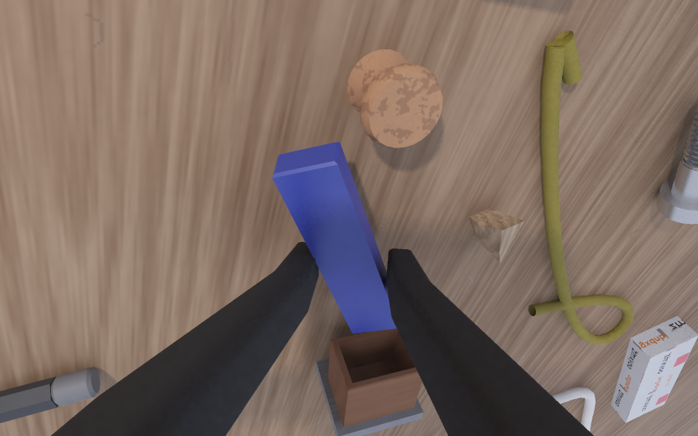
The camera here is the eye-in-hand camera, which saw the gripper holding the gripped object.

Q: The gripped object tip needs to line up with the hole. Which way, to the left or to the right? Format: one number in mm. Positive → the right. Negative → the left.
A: 2.2
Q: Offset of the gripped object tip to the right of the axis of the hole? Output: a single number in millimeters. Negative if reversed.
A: -2.2
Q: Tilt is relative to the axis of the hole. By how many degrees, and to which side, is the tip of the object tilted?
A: 19° to the right
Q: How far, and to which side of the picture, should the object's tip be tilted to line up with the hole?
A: 19° to the left
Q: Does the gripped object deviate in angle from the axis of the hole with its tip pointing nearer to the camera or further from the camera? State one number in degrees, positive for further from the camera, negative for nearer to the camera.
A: 9
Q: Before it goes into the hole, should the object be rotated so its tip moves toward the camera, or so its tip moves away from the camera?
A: It should be rotated so its tip moves toward the camera.
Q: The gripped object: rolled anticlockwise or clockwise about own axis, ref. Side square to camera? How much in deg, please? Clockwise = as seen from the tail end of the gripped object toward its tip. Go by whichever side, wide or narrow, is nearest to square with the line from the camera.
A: clockwise, 20°
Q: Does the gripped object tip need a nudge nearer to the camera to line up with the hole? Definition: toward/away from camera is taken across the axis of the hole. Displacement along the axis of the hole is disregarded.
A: yes
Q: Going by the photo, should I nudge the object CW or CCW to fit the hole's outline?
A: Nudge it 21° CCW.
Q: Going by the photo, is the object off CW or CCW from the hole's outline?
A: It's off 21° CW.
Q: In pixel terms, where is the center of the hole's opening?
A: (377, 354)
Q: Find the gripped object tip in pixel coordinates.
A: (376, 320)
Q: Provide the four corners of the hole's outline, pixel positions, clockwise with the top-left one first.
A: (338, 342), (398, 329), (417, 366), (352, 383)
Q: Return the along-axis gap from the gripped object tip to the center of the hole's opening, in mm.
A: 14.8 mm
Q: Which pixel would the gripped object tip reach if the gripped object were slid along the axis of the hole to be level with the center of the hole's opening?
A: (371, 348)
